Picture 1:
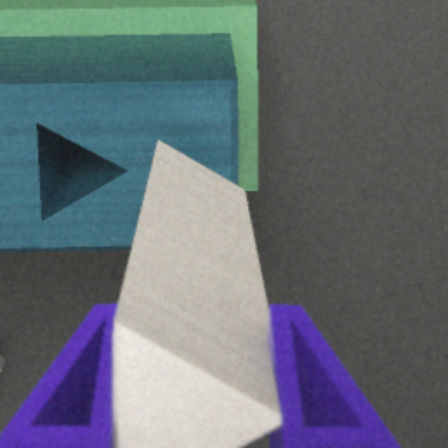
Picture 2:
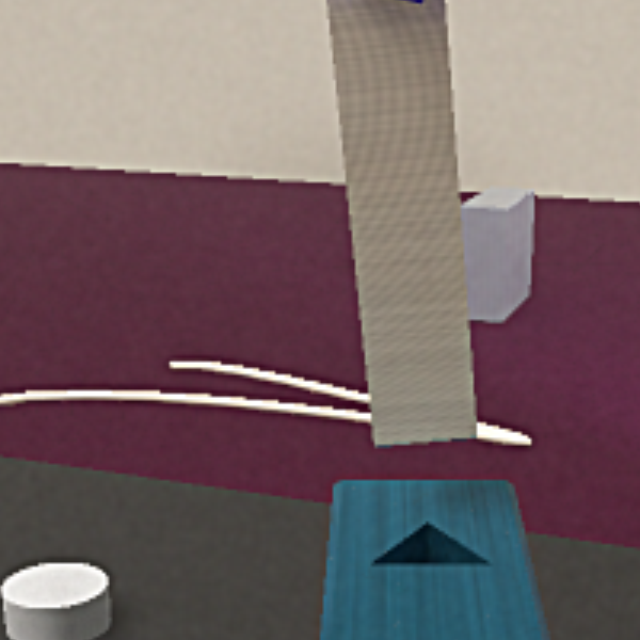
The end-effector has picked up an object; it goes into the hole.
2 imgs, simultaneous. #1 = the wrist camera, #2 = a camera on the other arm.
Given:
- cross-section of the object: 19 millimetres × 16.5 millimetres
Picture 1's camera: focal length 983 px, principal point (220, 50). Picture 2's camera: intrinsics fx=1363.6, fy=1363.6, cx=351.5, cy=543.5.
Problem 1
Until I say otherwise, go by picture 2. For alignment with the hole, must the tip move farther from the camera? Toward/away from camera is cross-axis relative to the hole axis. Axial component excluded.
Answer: no

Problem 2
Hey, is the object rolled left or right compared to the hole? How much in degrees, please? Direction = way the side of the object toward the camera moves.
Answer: 1.5 deg left

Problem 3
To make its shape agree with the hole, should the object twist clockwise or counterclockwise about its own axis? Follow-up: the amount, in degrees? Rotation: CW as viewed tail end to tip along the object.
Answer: 1.5 deg counterclockwise

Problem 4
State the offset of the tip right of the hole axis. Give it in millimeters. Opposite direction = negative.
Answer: -1.2

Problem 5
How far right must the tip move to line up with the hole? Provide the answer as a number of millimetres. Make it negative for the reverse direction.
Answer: 1.2
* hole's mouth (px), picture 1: (68, 171)
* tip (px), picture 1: (186, 189)
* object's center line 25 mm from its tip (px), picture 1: (184, 223)
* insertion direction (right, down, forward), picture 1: [-0.02, -0.19, 0.98]
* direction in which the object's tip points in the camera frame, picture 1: [-0.02, -0.08, 1.00]
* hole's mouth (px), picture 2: (430, 549)
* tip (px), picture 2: (425, 433)
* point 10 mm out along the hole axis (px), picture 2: (431, 496)
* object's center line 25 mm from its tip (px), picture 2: (414, 302)
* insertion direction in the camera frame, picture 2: [0.00, 0.91, 0.41]
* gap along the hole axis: 12.9 mm
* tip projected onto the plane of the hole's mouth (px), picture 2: (424, 497)
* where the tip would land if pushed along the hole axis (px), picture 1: (187, 168)

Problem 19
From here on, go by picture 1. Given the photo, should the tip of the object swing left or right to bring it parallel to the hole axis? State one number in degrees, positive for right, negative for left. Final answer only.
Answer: -1.3

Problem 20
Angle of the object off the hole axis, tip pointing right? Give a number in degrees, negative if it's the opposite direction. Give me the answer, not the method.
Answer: 1.3
